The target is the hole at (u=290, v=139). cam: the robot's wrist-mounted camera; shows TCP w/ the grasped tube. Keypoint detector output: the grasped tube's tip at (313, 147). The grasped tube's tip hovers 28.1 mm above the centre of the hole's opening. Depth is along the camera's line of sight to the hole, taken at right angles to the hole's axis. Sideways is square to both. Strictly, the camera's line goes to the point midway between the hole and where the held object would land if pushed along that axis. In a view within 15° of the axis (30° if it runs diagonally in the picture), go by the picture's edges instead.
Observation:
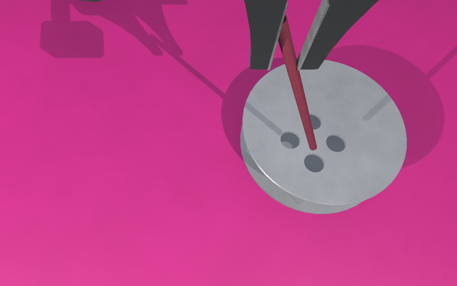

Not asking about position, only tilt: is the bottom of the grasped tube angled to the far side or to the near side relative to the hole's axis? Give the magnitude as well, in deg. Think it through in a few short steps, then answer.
Bottom at (313, 147)
50 mm back along its center line: (302, 108)
If it were straight, that would be at (343, 104)
The difference has a component of 17.5 px to the near side
At about 1.79 px/mm, that's 17.5 / 1.79 = 9.8 mm
Its upper end leans asin(9.8 / 50) = 11° that way, so its bottom points to the far side
Answer: Far side, 11 deg
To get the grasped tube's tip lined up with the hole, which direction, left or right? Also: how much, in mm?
Left, 15.3 mm
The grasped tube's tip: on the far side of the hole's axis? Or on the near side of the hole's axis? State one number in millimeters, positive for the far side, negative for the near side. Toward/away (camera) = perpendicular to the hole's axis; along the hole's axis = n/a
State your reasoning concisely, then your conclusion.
Bottom at (313, 147), hole at (290, 139)
Gap along the axis ≈ 28.1 mm
Pushed straight in, it lands at (302, 162)
Its miss has a component of 14.4 px to the near side
Scale that way ≈ 1.26 px/mm
Offset = 14.4 / 1.26 = 11.4 mm
Answer: -11.4
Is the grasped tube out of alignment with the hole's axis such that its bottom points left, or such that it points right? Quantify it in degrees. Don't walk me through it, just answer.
Right, 18 deg
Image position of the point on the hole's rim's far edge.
(294, 132)
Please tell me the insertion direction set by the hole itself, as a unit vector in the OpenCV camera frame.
[-0.01, 0.41, 0.91]
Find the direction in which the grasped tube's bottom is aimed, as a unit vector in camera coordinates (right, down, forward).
[0.35, 0.39, 0.85]
